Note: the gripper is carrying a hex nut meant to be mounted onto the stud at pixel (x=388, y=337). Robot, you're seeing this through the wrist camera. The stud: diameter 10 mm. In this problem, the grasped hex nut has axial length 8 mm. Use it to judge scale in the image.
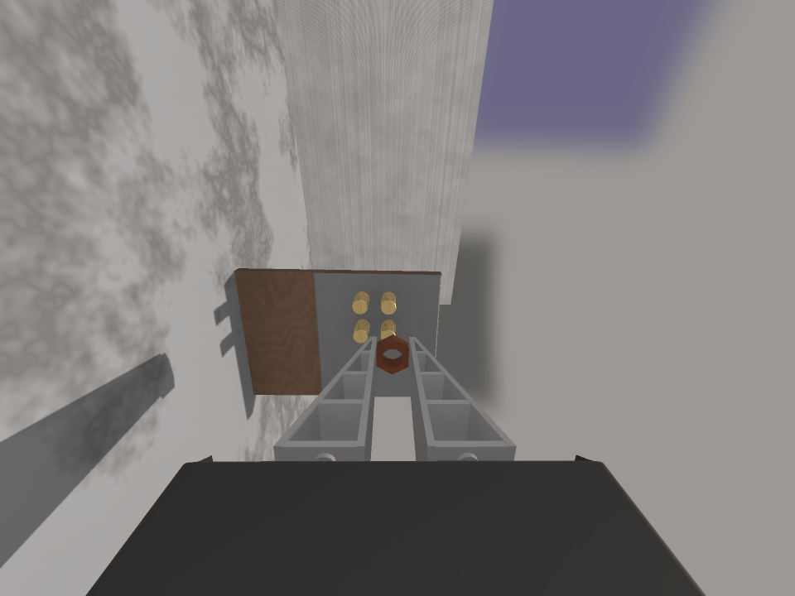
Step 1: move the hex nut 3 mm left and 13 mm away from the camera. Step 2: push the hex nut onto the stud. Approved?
Yes. It's already straight, so go ahead.
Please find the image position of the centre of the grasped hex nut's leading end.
[392, 349]
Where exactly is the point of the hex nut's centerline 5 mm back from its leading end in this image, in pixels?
[392, 355]
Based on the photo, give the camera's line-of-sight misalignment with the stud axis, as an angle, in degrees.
27
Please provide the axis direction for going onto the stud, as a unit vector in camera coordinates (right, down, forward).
[-0.02, -0.34, 0.94]
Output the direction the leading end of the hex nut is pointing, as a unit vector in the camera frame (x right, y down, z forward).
[0.00, -0.37, 0.93]
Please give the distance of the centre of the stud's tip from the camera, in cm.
20.8 cm
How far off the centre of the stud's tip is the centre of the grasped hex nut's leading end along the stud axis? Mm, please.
41 mm
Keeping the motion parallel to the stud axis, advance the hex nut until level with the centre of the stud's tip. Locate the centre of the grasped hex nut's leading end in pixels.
[392, 318]
